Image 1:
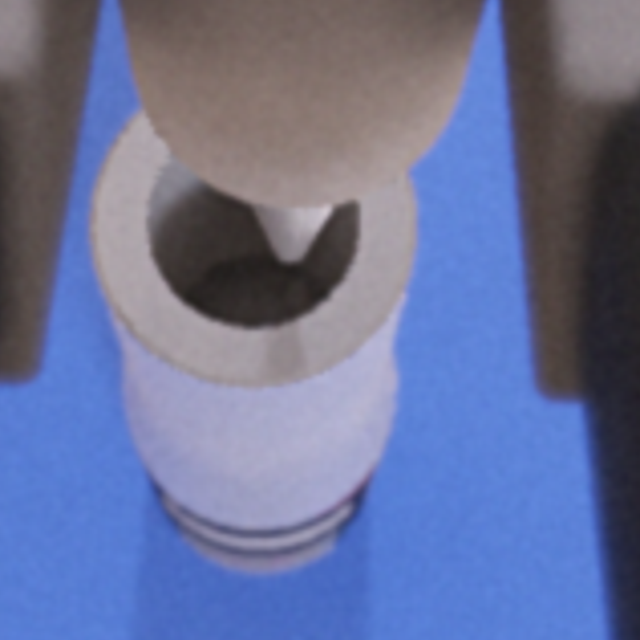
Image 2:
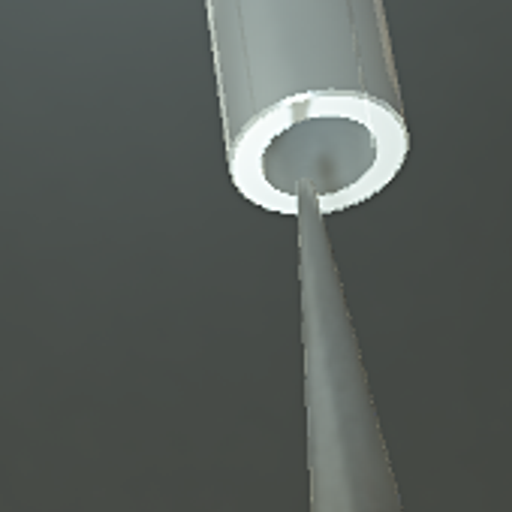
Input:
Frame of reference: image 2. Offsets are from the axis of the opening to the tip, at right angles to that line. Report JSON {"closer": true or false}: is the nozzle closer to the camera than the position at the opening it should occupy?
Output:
{"closer": true}
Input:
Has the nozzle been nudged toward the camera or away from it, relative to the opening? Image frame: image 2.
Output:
Toward it
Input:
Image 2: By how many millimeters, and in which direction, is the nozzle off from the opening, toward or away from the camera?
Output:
2.3 mm toward the camera
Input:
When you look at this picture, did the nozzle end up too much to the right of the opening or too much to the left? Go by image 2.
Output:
left
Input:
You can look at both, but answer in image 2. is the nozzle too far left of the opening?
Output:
yes
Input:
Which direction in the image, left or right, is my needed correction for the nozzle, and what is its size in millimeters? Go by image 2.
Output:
Right, 1.8 mm
